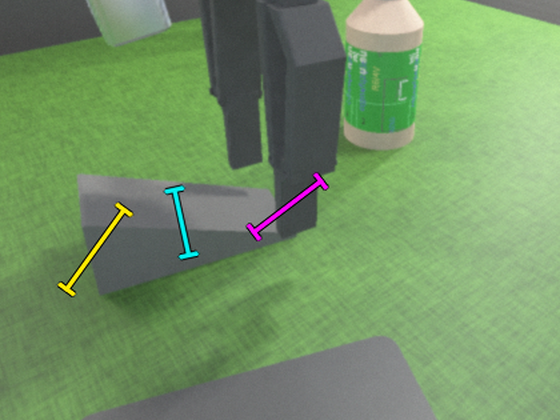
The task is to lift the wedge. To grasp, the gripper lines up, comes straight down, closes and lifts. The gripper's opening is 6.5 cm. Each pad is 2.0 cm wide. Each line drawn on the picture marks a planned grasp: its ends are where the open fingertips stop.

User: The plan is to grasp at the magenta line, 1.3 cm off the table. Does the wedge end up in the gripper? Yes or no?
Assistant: No
